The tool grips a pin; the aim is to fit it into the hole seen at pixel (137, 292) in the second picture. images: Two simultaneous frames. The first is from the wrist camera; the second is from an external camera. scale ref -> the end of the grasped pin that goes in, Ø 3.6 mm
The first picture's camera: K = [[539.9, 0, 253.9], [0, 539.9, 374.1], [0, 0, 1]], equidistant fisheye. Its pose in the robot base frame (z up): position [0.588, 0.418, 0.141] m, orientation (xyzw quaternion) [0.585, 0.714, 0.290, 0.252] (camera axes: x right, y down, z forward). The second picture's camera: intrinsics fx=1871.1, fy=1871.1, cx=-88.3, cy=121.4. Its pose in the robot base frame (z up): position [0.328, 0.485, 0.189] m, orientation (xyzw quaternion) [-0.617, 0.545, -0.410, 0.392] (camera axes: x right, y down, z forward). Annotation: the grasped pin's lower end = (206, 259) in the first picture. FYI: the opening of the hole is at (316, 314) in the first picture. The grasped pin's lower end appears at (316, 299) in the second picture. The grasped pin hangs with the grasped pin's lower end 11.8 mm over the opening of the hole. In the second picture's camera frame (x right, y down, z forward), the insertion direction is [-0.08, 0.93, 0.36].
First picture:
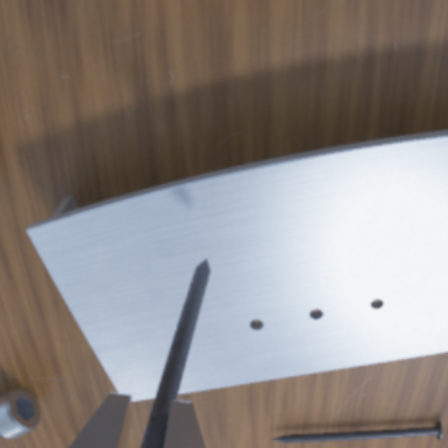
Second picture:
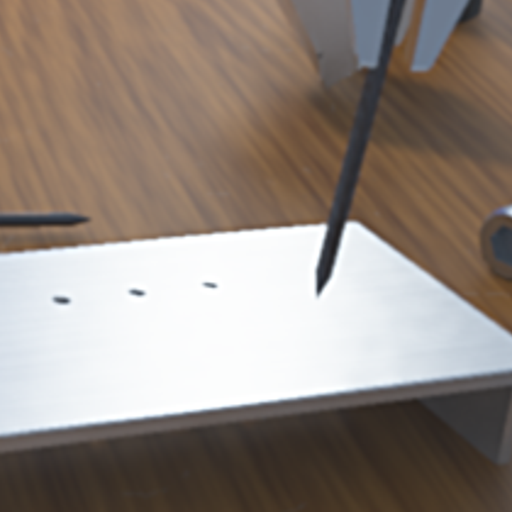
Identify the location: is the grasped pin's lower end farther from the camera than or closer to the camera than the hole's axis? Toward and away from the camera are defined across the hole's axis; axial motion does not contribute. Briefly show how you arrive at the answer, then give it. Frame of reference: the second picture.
The second picture: tip at (316, 299), hole at (137, 292)
The first picture: tip at (206, 259), hole at (316, 314)
Let g be the gap along the axis, d the offset away from the second picture's camera, and s the offset to the right in the second picture
s ≈ 34.9 mm
In the second picture it looks 3.7 mm out along the axis: 0.9 g + 0.43 d - 0.02 s = 3.7
In the first picture it looks -23.8 mm across the axis (right is positive): -0.47 d - 0.88 s = -23.8
Solving: g = 11.9 mm, d = -14.7 mm
So: Closer

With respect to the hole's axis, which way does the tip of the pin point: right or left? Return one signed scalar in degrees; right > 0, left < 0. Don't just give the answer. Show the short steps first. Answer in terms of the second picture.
Tip at (316, 299)
50 mm back along its center line: (379, 61)
If it were straight, that would be at (359, 53)
The difference has a component of 20.3 px right
At about 5.64 px/mm, that's 20.3 / 5.64 = 3.6 mm
Its rear end leans asin(3.6 / 50) = 4° that way, so its tip points left
So: -4

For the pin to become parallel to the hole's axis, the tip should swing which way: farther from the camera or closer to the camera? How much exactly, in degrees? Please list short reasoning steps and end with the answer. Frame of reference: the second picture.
Tip at (316, 299)
50 mm back along its center line: (379, 61)
If it were straight, that would be at (359, 53)
The difference has a component of 4.1 px closer to the camera
At about 1.65 px/mm, that's 4.1 / 1.65 = 2.5 mm
Its rear end leans asin(2.5 / 50) = 3° that way, so its tip points farther from the camera
So: 3° closer
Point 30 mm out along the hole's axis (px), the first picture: (324, 393)
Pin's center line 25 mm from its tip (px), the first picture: (187, 322)
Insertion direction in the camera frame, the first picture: [0.02, -0.71, 0.70]
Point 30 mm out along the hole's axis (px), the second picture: (155, 157)
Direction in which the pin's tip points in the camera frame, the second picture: [-0.14, 0.90, 0.41]
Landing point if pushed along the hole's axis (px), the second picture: (307, 353)
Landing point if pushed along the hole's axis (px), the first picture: (210, 233)

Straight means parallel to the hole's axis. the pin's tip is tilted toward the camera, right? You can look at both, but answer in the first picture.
no
